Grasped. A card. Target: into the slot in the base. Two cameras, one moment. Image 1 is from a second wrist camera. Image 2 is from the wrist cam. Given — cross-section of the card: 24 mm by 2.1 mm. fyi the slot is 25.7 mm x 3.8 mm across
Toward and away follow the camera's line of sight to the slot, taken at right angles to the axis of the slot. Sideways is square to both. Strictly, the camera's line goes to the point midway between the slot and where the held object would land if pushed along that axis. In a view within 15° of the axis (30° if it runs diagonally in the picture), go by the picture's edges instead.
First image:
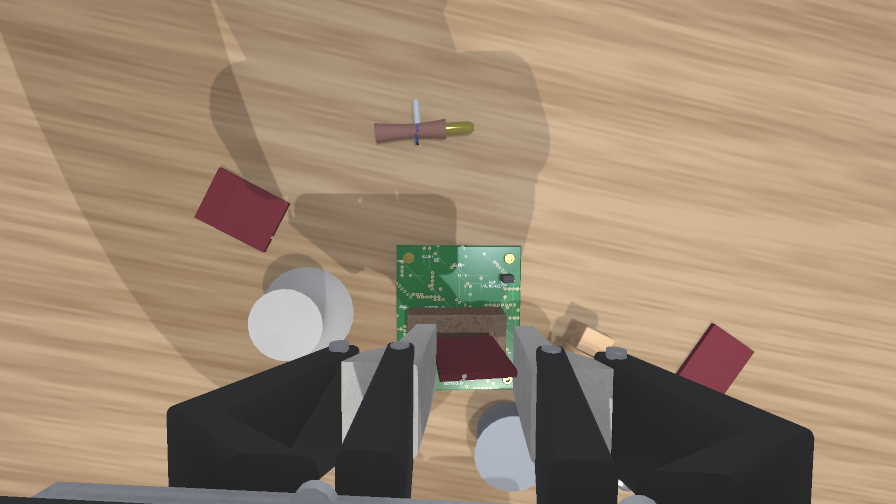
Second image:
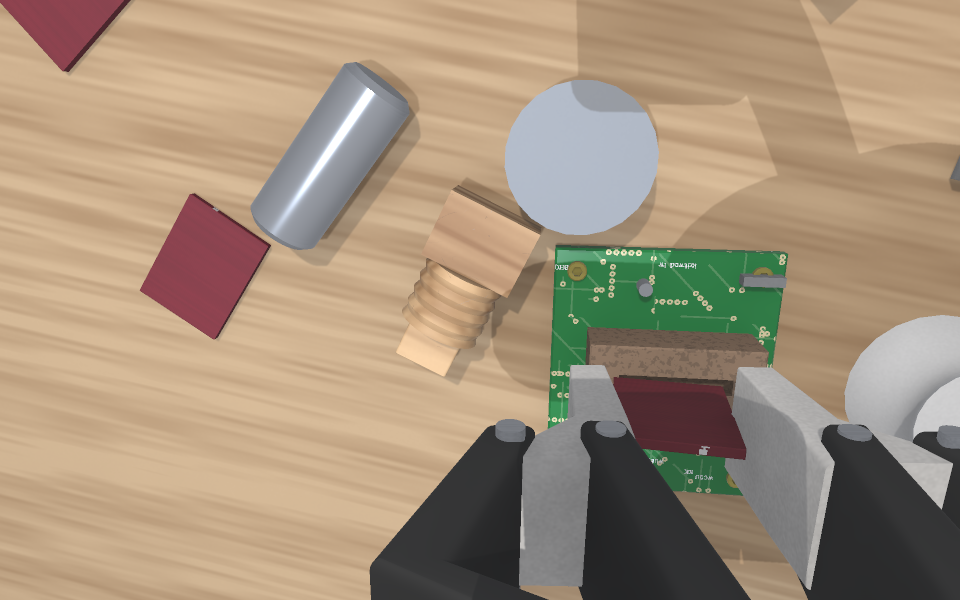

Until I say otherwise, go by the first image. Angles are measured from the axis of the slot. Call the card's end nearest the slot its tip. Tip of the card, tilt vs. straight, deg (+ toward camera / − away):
2°

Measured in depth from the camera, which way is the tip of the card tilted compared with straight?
Toward the camera

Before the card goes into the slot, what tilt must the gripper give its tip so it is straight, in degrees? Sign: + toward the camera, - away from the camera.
-2°

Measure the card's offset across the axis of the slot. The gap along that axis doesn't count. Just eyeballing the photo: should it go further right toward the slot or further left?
It should go further left.

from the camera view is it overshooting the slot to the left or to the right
to the right

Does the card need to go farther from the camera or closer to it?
Closer to the camera, by 0.7 mm.

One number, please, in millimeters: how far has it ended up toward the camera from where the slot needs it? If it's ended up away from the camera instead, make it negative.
-0.7 mm

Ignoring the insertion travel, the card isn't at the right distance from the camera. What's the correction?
Bring it closer to the camera.

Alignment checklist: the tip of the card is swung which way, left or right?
left

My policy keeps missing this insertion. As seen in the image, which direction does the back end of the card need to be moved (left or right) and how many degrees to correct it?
Left, 6 degrees

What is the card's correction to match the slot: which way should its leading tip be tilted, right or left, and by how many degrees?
Right, 6 degrees
